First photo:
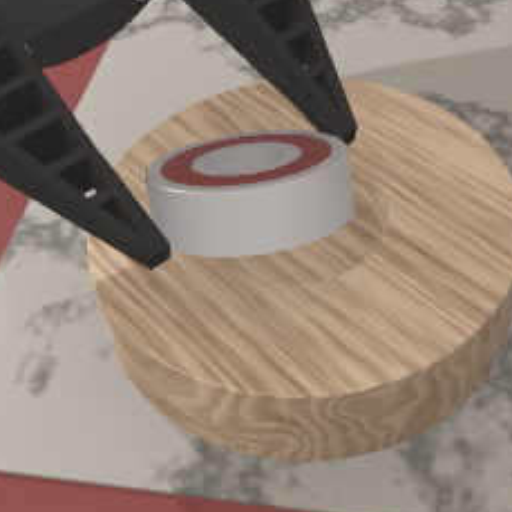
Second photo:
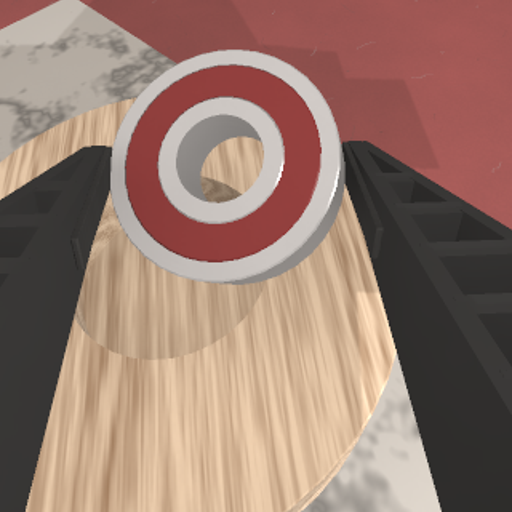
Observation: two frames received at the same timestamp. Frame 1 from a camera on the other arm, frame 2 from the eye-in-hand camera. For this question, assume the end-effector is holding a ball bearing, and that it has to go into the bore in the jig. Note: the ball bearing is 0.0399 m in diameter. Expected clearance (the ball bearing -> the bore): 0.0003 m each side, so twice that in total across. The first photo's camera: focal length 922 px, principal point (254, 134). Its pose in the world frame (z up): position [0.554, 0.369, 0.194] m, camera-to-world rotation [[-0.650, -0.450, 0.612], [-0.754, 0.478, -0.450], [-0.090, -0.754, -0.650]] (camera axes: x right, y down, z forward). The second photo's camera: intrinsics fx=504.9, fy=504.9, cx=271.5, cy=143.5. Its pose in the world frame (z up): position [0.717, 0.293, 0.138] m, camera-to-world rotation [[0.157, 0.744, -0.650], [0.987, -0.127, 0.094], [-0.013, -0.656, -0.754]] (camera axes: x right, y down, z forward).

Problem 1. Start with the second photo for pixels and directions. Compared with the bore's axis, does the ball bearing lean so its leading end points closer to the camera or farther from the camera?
farther
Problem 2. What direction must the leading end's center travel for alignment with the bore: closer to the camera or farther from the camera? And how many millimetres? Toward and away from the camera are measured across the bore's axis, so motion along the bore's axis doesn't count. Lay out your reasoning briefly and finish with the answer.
The second photo: leading end at (238, 175), bore at (169, 254)
The first photo: leading end at (254, 217), bore at (295, 213)
Let g be the gap along the axis, d the offset away from the second photo's camera, and s the offset to the right in the second photo
s ≈ 16.2 mm
In the second photo it looks 9.3 mm out along the axis: 0.51 g + 0.85 d - 0.13 s = 9.3
In the first photo it looks 0.0 mm out along the axis: 0.7 g - 0.5 d - 0.51 s = 0.0
Solving: g = 15.0 mm, d = 4.4 mm
So: closer, 4.4 mm
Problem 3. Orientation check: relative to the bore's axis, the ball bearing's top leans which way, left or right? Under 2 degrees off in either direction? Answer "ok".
left
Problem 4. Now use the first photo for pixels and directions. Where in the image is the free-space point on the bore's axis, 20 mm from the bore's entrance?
(289, 145)
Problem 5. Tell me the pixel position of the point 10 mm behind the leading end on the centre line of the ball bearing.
(247, 169)
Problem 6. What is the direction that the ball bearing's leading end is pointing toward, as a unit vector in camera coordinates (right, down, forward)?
[0.13, 0.96, 0.25]
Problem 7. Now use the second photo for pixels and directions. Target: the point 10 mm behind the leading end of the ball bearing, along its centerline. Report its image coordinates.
(223, 161)
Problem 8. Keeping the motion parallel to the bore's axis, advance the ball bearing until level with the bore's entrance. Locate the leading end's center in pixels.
(243, 218)
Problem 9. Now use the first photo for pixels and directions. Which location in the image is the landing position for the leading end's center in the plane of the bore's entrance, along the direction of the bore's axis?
(260, 266)
